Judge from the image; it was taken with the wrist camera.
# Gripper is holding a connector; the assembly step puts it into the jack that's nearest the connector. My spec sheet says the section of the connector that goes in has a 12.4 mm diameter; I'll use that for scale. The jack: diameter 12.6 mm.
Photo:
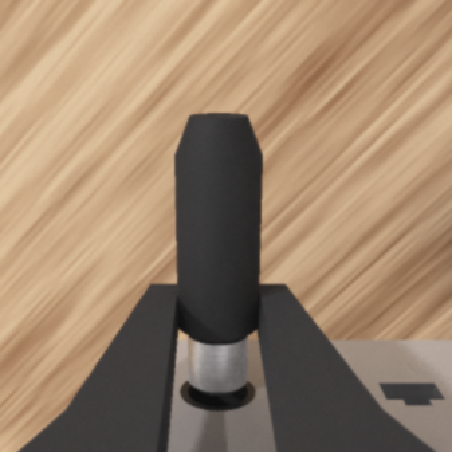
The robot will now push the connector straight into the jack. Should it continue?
Yes. It's lined up and straight, so guide it straight in.
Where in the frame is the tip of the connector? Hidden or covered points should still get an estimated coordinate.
(217, 385)
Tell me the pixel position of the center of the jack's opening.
(217, 391)
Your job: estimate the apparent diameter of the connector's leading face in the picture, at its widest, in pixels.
41 px
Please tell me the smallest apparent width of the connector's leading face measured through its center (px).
20 px
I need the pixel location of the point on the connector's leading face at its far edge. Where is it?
(218, 375)
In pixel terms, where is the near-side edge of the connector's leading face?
(217, 396)
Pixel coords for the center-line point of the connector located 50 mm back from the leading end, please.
(218, 141)
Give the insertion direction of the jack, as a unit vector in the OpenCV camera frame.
[0.00, 0.94, 0.35]
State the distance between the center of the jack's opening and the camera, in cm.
13.7 cm
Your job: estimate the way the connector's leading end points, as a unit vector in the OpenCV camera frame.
[0.00, 0.94, 0.35]
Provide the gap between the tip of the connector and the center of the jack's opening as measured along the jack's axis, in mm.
1.4 mm
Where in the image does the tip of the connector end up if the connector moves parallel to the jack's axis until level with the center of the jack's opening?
(217, 391)
